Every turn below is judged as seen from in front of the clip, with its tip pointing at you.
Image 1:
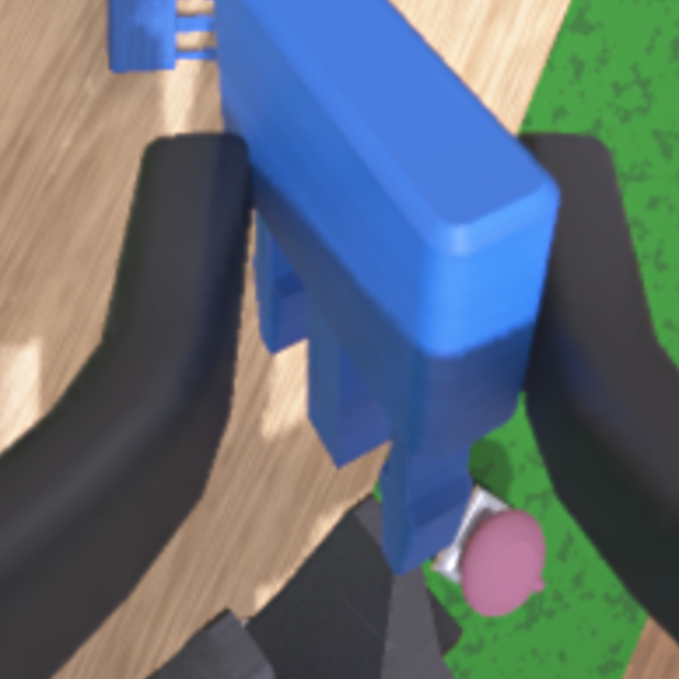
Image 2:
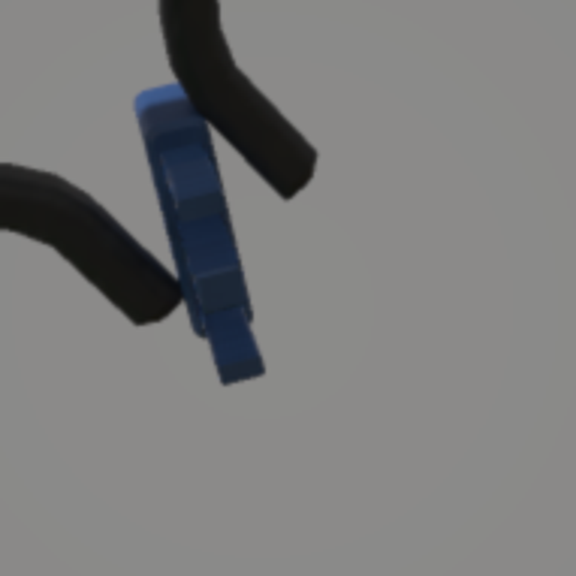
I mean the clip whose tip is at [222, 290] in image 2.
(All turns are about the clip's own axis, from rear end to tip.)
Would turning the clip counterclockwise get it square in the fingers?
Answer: Yes
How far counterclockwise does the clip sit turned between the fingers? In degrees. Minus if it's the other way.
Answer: -30
